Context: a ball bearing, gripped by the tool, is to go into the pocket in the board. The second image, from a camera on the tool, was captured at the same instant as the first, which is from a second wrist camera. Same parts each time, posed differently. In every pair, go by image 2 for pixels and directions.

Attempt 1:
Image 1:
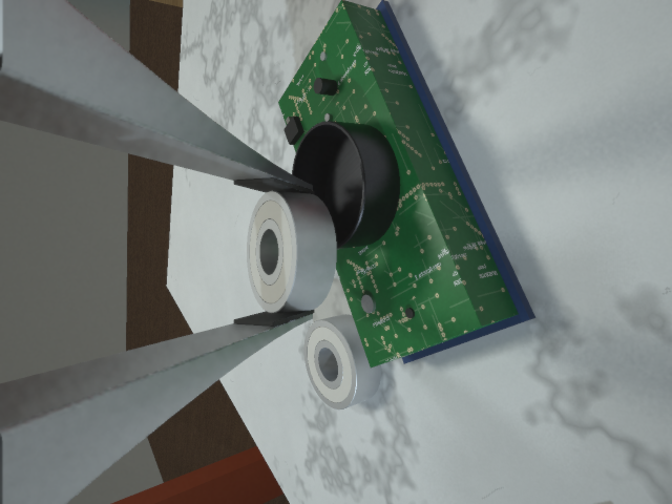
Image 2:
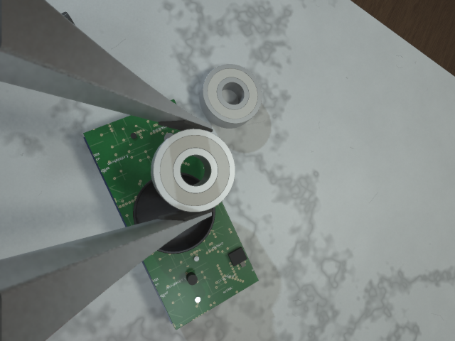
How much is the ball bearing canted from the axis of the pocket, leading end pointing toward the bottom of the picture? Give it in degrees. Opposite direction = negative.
-6
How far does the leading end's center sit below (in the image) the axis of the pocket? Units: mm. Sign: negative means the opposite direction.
-24.8
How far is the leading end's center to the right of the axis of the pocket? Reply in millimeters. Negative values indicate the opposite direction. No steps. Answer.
+7.8
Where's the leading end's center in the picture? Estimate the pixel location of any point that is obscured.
(190, 170)
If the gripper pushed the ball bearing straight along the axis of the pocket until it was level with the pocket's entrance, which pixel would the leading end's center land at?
(189, 171)

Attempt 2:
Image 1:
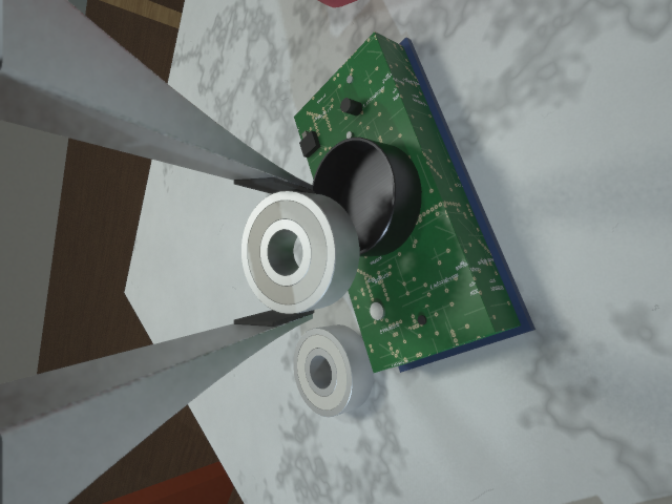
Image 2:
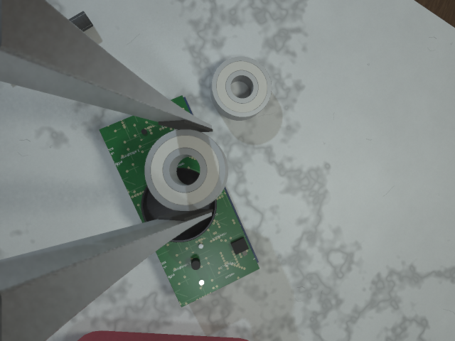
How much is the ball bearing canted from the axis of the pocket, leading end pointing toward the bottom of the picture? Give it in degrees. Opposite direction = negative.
+2
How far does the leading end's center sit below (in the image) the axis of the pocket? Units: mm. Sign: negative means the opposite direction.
-22.2
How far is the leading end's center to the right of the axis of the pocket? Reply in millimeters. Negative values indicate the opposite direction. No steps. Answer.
+7.2
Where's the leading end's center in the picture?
(190, 170)
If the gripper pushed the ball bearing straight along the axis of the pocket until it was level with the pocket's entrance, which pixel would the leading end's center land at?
(190, 170)

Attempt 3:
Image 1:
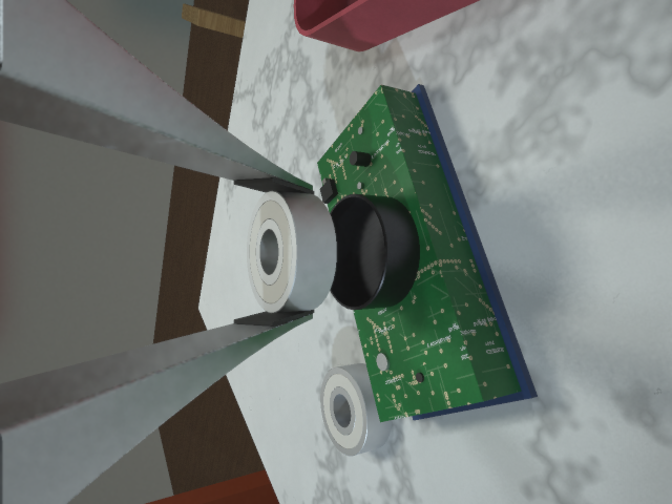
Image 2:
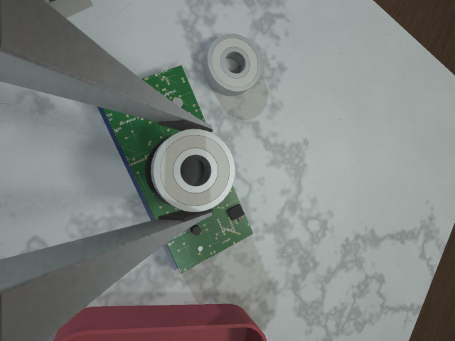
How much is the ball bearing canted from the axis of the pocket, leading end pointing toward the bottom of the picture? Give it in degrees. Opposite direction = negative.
0
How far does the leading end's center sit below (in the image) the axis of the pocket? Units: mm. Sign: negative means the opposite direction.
0.0
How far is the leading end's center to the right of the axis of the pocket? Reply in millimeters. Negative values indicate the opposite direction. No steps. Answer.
0.0
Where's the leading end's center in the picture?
(190, 170)
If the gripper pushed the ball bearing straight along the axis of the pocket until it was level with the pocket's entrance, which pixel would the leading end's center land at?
(184, 170)
